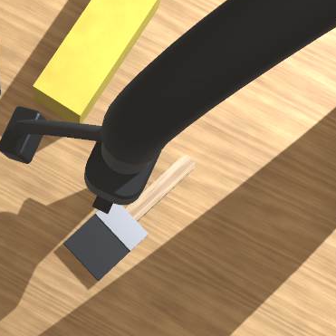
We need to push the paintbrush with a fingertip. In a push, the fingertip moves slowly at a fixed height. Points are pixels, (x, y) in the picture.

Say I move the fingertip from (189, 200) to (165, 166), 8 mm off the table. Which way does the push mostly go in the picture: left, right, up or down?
up

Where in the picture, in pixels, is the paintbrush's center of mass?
(125, 220)

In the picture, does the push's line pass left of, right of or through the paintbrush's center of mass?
Right of it

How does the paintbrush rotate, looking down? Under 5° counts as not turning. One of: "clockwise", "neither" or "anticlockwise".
anticlockwise
